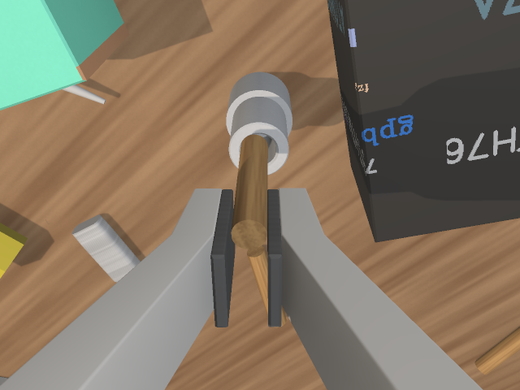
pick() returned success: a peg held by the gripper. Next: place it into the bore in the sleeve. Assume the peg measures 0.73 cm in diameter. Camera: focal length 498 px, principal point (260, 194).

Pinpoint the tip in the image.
(254, 146)

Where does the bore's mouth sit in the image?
(258, 150)

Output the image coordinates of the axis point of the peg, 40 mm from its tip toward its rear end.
(249, 234)

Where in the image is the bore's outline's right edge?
(276, 151)

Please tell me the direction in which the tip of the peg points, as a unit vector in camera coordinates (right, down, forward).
[0.02, -0.52, 0.85]

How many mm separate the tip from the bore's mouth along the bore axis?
3.5 mm

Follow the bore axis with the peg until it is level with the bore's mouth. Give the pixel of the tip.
(254, 141)
